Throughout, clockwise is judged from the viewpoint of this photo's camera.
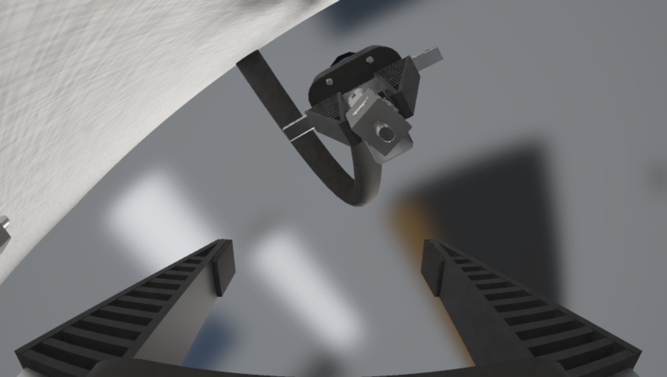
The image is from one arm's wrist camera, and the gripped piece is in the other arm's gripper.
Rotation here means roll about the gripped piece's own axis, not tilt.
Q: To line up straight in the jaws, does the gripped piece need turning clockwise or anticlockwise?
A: clockwise
